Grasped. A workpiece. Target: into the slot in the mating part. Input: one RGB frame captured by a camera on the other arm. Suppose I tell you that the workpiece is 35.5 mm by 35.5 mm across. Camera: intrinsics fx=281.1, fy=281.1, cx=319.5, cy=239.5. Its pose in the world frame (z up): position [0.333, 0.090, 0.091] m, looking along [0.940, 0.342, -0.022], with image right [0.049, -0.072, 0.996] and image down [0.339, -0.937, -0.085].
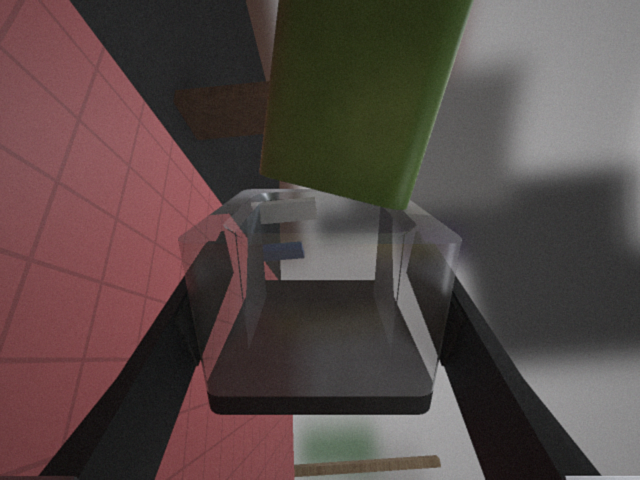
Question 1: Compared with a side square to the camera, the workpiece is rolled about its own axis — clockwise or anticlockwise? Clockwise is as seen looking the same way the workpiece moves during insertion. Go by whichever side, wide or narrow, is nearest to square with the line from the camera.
Clockwise
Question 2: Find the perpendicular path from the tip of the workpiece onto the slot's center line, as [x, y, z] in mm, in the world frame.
[-6.1, -4.5, -5.9]
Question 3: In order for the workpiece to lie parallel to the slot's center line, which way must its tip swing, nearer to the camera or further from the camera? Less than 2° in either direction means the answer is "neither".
neither
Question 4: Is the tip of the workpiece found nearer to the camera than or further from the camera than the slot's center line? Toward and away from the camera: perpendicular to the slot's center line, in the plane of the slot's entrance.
Further
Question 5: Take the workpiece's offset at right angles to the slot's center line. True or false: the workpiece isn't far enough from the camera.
False
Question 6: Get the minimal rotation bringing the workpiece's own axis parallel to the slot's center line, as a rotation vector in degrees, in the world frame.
[-8, -7, -2]
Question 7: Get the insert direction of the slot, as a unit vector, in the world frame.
[0.65, -0.76, -0.09]
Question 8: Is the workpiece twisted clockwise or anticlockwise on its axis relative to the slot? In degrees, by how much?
Clockwise, 15.8°
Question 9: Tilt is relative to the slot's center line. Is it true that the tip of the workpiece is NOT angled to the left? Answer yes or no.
no
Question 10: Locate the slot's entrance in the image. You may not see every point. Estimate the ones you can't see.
(319, 207)
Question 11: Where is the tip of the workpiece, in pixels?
(341, 182)
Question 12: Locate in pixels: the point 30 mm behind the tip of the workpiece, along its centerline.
(369, 55)
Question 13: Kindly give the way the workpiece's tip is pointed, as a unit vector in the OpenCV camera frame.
[-0.19, 0.91, 0.37]
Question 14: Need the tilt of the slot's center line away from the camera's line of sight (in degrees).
76.1°
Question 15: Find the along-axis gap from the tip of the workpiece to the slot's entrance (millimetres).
5.1 mm
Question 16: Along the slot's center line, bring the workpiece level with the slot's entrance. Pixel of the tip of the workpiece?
(340, 200)
